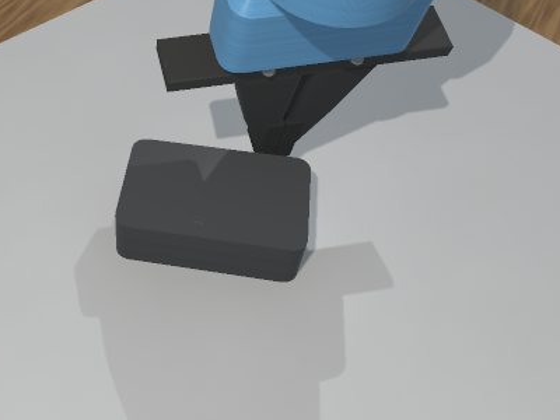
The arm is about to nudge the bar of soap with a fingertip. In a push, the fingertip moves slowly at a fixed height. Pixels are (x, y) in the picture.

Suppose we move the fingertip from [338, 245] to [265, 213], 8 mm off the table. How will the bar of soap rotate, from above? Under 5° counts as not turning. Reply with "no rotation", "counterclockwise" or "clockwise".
counterclockwise
